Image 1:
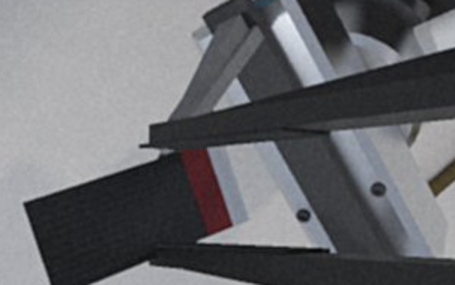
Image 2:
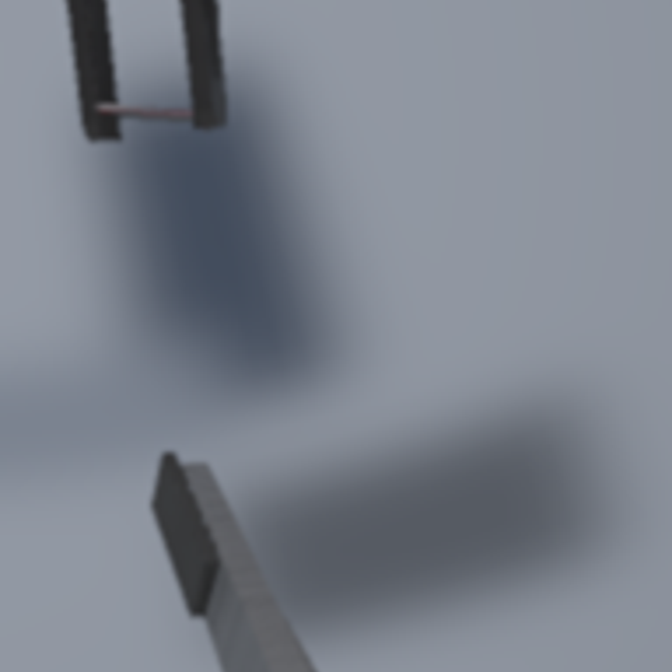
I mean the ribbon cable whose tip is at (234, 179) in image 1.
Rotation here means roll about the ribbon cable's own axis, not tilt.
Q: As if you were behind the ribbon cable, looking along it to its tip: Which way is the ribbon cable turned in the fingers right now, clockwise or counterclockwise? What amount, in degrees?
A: Counterclockwise, 9.3 deg
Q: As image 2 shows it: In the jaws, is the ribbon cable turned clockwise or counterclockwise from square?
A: Clockwise
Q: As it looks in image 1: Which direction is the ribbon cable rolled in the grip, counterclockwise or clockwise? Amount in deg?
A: Counterclockwise, 9.3 deg
